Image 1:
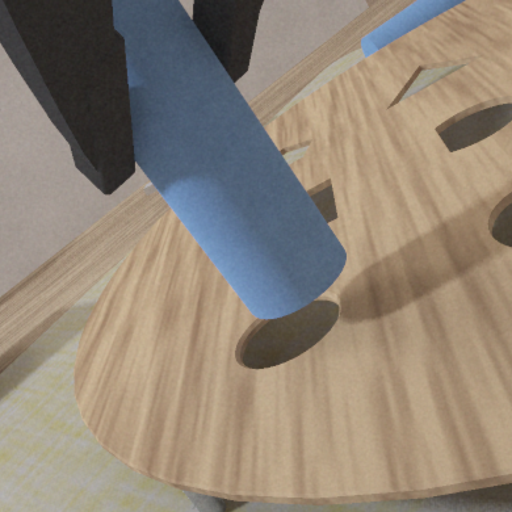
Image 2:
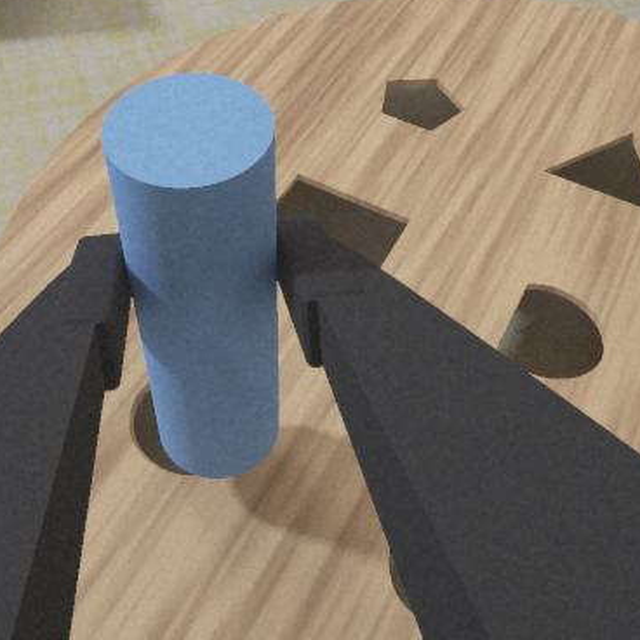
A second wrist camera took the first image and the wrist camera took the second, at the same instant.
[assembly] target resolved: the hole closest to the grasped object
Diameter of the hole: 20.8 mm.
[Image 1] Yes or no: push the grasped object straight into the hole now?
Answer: No. Tilt the grasped object's tail end 3.4° to the right, pivoting on its leading end. Move the grasped object 6.1 mm to the left and 5.3 mm away from the viewer. Then slide it straight in.
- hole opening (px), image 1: (286,328)
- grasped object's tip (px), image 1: (296,280)
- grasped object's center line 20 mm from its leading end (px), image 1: (232,190)
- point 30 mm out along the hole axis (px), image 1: (201,197)
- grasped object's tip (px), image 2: (219,423)
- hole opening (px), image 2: (193,418)
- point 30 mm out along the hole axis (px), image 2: (191,311)
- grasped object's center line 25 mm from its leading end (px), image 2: (209,331)
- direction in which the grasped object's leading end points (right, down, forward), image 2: [0.04, 0.68, 0.73]
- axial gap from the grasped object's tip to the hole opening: 9.7 mm
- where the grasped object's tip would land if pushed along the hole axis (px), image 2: (218,454)
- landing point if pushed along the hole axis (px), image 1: (322,322)
